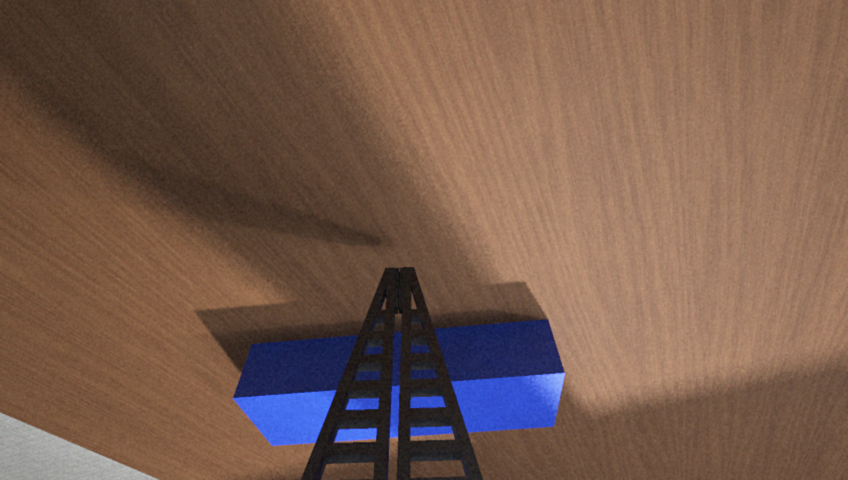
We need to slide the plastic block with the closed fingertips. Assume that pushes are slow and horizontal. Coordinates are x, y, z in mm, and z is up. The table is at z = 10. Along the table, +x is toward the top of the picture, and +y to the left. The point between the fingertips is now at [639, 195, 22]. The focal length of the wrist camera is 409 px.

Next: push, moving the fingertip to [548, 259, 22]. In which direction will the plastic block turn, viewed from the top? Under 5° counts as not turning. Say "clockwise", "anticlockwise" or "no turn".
anticlockwise
